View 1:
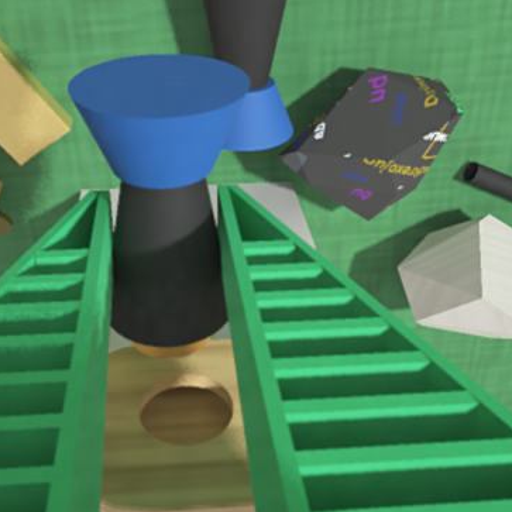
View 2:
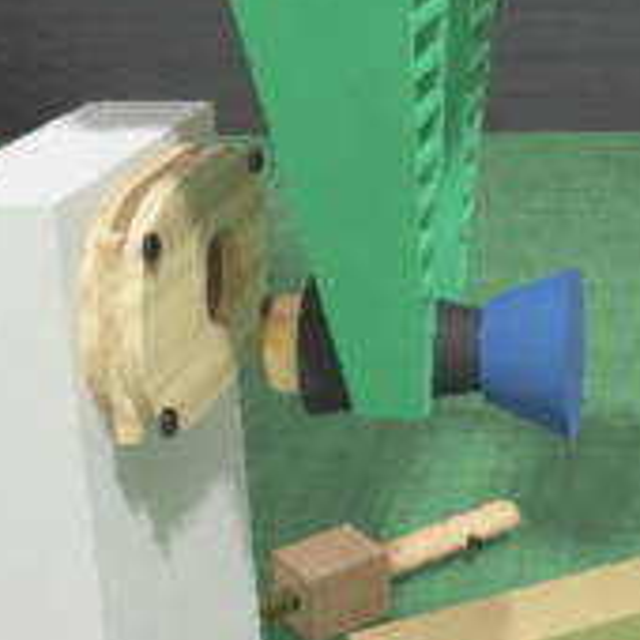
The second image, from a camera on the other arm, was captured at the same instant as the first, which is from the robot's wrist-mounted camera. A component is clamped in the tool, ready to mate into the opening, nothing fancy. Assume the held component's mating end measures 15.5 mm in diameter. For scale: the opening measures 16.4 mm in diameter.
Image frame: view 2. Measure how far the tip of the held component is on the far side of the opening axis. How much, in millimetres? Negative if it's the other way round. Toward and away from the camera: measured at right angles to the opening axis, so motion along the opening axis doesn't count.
6.0
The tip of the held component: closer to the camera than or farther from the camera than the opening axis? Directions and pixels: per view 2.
Farther
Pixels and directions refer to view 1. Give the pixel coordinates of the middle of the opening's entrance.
(185, 407)
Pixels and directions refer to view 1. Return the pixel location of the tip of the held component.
(169, 330)
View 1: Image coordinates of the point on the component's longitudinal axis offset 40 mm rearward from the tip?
(161, 124)
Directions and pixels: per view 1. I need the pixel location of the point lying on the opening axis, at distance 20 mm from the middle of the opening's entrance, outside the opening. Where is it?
(183, 316)
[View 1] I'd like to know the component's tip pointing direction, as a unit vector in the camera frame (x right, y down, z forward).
[0.01, 0.86, 0.52]
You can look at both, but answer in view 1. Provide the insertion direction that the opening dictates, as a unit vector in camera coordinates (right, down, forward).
[0.01, 0.86, 0.52]
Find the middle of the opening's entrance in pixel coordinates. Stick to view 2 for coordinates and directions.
(222, 278)
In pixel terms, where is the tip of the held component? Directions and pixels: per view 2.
(279, 342)
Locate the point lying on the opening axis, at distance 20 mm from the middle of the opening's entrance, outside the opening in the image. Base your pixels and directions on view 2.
(346, 281)
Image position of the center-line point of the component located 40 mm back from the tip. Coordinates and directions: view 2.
(532, 351)
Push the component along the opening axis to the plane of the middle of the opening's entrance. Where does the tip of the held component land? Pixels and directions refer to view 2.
(233, 340)
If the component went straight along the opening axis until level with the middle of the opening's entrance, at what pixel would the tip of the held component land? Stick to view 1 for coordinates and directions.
(171, 362)
